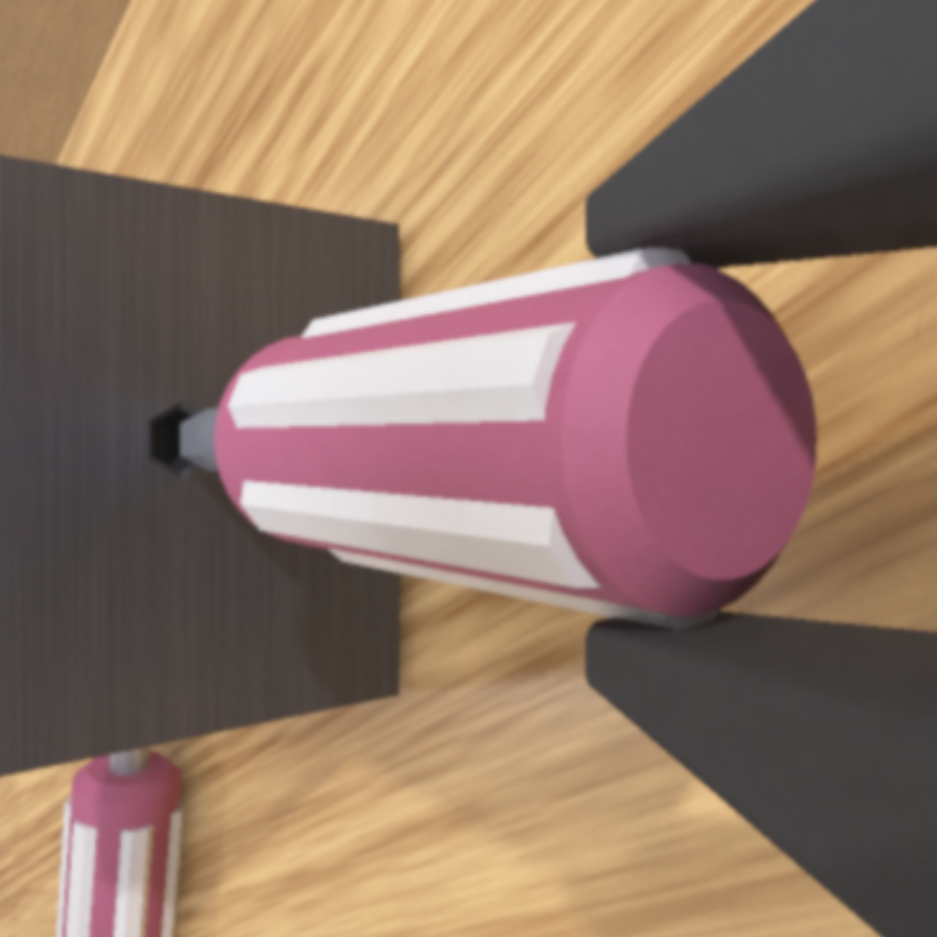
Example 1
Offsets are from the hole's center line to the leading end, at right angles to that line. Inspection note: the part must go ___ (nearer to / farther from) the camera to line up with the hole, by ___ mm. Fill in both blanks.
Nearer to, 2 mm
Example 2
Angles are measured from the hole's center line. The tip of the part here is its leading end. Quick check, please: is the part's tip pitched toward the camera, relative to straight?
No
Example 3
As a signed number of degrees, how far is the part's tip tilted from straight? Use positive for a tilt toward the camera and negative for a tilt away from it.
-5°
